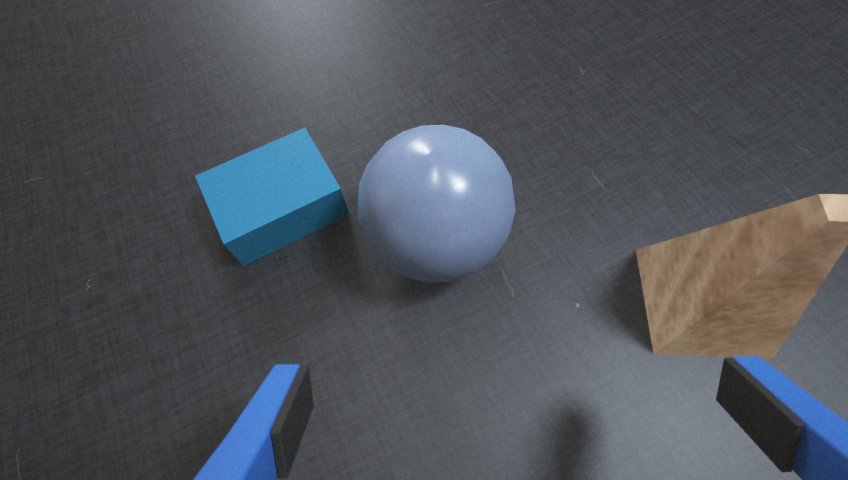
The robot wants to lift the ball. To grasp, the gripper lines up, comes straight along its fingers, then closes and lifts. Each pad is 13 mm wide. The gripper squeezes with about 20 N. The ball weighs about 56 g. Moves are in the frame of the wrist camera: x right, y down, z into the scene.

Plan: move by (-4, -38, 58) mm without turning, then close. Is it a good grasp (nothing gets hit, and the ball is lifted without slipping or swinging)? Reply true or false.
true

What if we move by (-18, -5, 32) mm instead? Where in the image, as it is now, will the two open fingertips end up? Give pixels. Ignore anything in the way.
(278, 341) and (599, 335)

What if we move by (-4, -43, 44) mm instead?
(330, 222) and (626, 215)

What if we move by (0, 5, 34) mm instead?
(336, 367) and (653, 361)
